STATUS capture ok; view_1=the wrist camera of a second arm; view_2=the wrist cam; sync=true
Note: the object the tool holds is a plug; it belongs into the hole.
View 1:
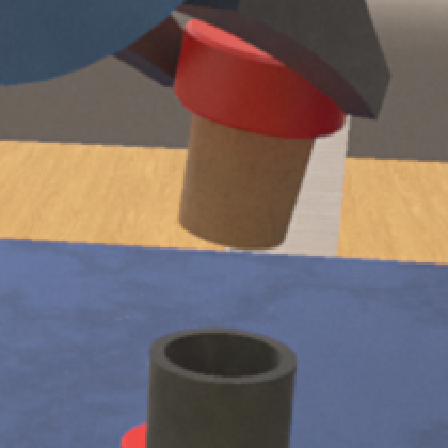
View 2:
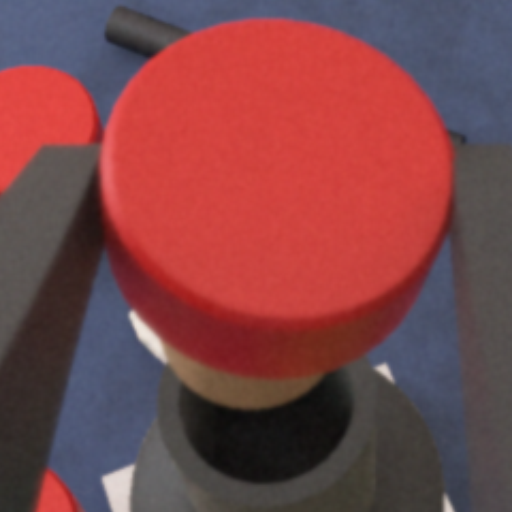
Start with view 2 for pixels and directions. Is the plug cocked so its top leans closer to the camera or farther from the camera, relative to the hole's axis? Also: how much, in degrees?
closer, 2 degrees
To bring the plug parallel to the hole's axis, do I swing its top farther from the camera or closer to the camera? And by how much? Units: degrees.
farther, 2 degrees
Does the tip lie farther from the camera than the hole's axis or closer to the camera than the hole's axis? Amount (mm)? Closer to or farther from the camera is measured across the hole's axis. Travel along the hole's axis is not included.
0 mm
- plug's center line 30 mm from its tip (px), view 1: [260, 100]
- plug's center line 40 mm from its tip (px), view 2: [280, 178]
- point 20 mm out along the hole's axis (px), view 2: [256, 350]
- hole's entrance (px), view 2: [266, 397]
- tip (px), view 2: [250, 320]
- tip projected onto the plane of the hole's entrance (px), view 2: [266, 397]
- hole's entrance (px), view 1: [222, 354]
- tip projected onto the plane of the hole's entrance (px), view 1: [222, 354]
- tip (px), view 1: [231, 227]
